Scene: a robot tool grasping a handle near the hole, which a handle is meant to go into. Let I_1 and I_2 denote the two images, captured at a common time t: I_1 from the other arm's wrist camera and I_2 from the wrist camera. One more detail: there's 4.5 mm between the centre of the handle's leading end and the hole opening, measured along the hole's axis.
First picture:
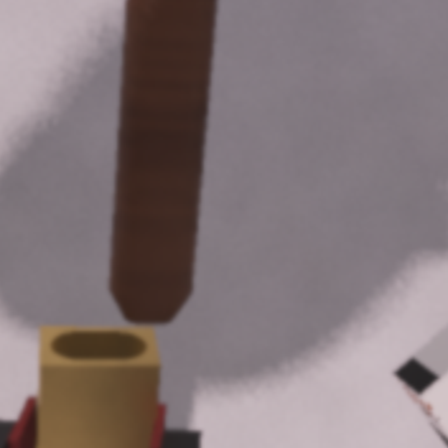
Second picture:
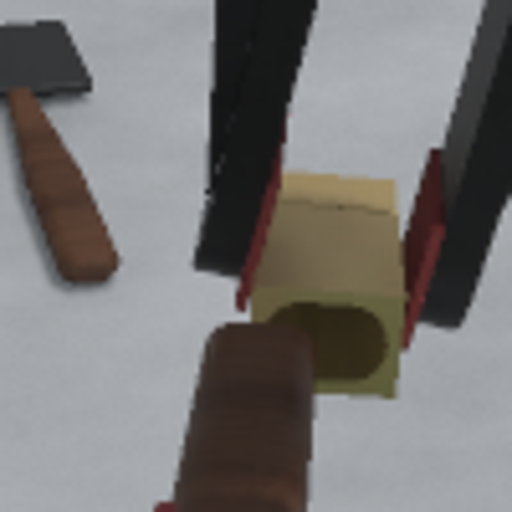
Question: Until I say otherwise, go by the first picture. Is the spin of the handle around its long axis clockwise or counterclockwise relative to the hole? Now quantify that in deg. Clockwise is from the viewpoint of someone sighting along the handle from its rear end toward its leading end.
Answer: Counterclockwise, 0.1°
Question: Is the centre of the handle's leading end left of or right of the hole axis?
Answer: Right
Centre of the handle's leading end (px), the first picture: (148, 317)
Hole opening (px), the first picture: (99, 345)
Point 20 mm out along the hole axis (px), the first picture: (106, 202)
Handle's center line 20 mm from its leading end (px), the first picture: (159, 171)
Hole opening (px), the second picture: (325, 342)
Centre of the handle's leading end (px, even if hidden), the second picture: (262, 342)
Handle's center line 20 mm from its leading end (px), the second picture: (253, 409)
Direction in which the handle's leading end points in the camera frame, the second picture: [-0.12, -0.25, 0.96]
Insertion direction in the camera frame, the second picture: [-0.13, -0.23, 0.96]
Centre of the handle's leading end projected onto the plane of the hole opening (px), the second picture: (263, 329)
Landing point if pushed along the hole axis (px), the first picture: (146, 348)
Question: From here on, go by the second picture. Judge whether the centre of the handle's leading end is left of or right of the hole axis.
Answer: Left
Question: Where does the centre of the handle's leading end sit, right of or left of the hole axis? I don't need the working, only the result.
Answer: Left
